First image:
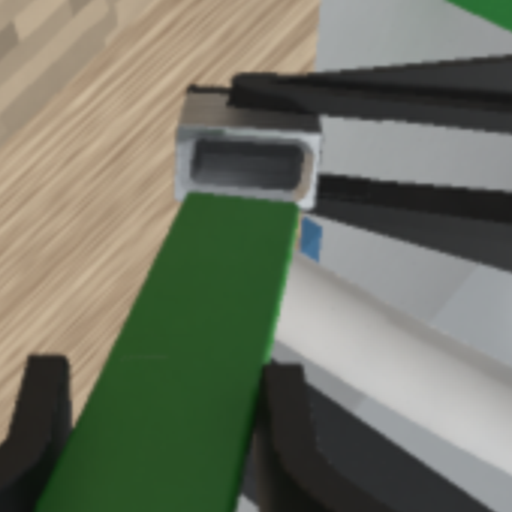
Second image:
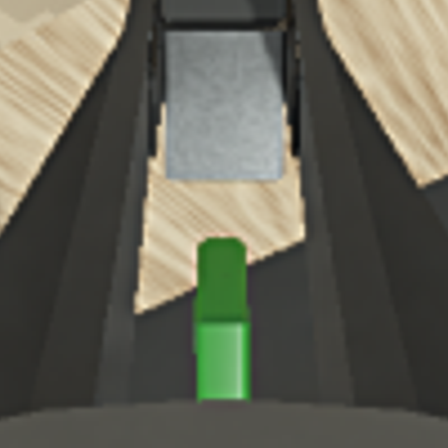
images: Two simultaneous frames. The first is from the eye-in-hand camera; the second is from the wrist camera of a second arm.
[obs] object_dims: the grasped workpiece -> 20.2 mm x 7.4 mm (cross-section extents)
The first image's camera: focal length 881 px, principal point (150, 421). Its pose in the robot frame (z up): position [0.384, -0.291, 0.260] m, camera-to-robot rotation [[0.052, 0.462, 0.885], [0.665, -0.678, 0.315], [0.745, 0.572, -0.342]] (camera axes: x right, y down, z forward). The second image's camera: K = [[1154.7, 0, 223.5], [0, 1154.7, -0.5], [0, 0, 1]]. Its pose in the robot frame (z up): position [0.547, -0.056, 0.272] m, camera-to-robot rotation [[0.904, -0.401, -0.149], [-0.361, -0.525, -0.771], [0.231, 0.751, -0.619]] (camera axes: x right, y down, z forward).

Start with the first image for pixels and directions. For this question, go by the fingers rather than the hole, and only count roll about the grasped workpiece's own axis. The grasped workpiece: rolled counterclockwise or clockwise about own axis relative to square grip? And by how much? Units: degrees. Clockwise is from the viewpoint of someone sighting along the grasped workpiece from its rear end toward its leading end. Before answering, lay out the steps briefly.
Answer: Across its leading end, its midline runs from (190, 208) to (293, 220)
Square in the fingers, that would run from (190, 208) to (293, 220)
So it's rolled about 0°
Final answer: 0°
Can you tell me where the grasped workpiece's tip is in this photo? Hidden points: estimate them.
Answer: (241, 214)
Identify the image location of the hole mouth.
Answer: (245, 168)
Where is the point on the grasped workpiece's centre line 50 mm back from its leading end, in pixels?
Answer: (188, 369)
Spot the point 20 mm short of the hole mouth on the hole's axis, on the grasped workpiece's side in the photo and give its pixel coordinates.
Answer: (242, 210)
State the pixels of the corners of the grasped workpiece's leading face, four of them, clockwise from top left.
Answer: (191, 193), (295, 205), (291, 234), (189, 222)
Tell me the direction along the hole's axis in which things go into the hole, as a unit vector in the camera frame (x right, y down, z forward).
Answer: [0.12, -0.60, 0.79]
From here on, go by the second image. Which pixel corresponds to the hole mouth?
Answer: (224, 136)
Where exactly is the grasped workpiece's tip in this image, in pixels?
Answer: (221, 275)
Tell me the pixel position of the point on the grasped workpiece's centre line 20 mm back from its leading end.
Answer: (222, 381)
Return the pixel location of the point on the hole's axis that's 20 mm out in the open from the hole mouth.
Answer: (224, 261)
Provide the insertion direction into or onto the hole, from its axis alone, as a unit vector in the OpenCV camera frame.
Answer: [0.00, -0.95, -0.30]
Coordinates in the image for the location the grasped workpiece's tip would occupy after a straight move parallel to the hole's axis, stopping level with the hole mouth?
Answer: (221, 135)
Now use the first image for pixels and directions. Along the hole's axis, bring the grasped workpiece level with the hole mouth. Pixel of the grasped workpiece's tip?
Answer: (245, 167)
